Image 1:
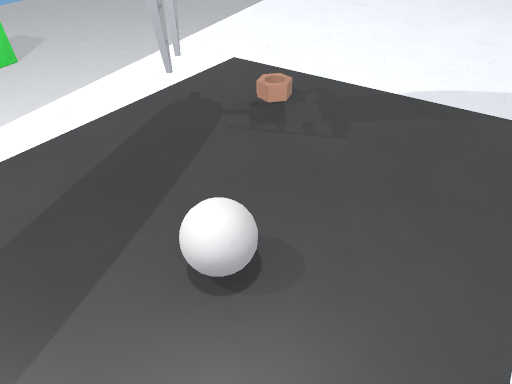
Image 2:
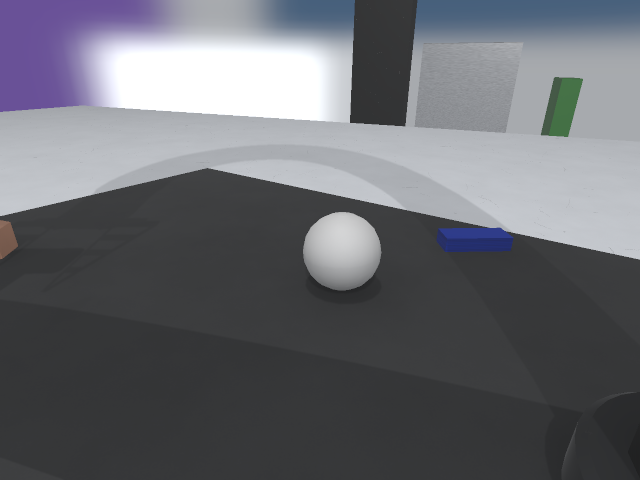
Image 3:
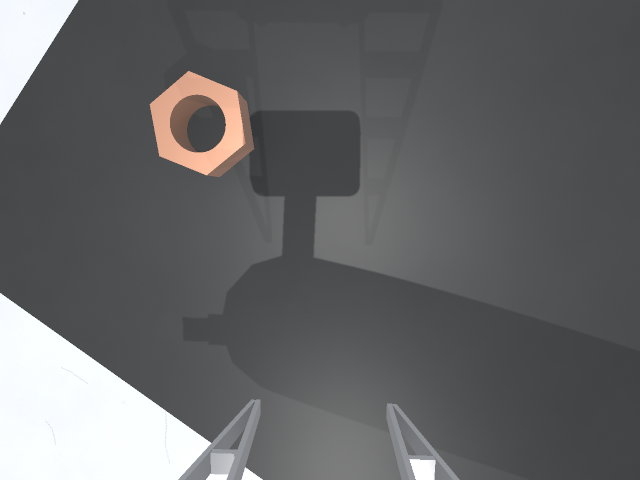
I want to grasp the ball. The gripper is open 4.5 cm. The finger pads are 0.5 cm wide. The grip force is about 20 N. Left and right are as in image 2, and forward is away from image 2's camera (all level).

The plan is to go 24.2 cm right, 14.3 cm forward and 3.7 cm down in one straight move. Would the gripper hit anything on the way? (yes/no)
no
